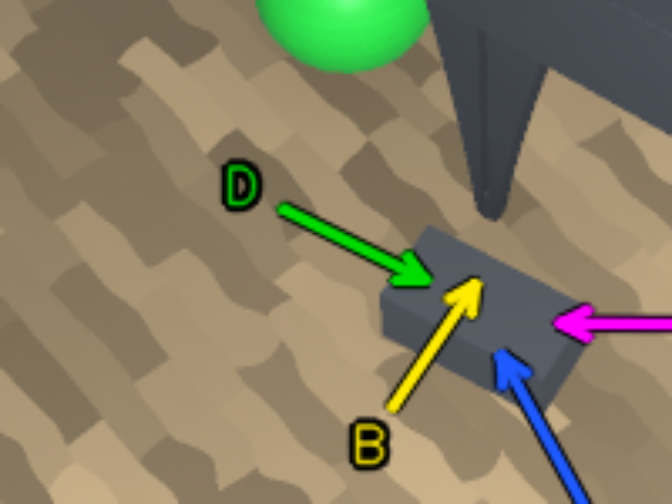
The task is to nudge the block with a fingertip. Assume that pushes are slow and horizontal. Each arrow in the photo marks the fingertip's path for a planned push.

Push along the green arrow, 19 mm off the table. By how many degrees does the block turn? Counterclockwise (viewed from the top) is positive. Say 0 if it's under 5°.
0
